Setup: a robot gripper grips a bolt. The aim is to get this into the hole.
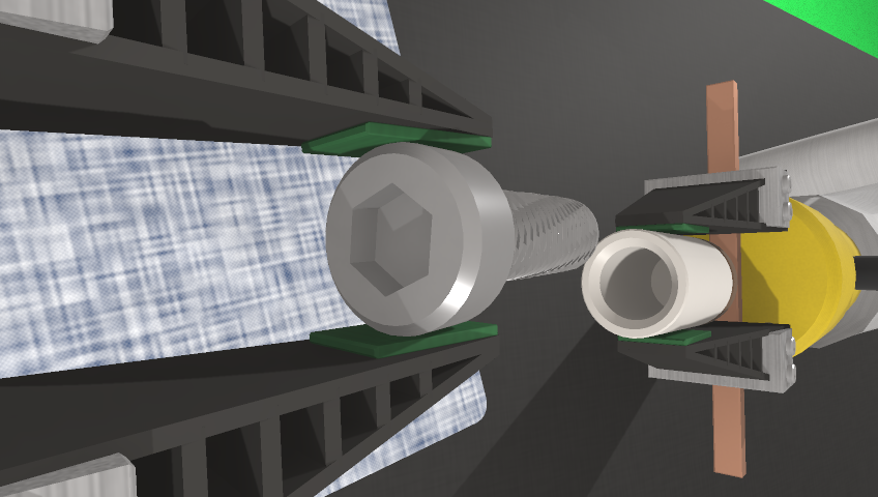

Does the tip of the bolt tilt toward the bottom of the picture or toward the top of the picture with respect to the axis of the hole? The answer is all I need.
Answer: Up
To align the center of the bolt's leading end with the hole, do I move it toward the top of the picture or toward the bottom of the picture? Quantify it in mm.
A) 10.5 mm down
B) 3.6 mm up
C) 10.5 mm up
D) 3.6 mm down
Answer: A
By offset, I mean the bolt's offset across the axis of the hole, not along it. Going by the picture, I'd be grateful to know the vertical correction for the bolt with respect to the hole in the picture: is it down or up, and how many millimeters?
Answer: Down, 10.5 mm
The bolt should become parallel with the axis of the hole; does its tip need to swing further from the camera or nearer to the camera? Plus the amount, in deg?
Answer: 8 degrees nearer
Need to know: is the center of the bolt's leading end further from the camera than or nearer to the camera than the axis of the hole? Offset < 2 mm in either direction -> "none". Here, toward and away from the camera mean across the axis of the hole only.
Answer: Further
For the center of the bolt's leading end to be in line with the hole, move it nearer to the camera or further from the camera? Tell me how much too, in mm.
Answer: 7.7 mm nearer
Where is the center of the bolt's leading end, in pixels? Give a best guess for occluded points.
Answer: (564, 234)
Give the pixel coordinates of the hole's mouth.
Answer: (630, 283)
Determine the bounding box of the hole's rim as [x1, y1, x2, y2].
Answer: [596, 246, 668, 320]
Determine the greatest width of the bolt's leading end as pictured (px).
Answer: 67
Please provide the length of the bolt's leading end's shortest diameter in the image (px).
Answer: 64
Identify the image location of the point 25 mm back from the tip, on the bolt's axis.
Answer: (515, 235)
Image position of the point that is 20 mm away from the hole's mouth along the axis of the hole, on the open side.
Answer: (592, 284)
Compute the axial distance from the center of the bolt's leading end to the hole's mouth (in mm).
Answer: 18.6
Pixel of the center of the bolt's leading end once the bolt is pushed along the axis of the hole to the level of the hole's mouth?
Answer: (601, 238)
